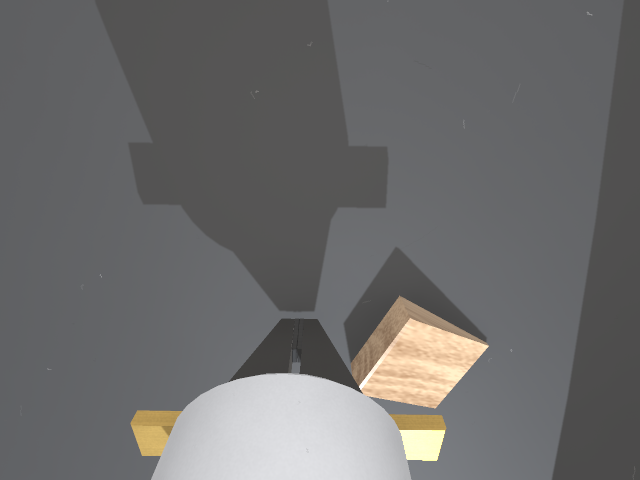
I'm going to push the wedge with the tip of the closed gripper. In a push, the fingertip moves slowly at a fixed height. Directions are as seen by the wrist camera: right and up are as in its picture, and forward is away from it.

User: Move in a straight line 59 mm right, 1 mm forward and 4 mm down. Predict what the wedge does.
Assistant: It slides, and turns clockwise by about 25° (seen from above).

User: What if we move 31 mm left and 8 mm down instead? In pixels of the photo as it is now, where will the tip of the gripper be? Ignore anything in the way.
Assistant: (240, 340)

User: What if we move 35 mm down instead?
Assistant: (299, 389)

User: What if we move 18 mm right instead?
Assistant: (333, 324)

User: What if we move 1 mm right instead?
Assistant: (302, 324)

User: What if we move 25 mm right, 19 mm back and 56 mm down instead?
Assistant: (348, 451)
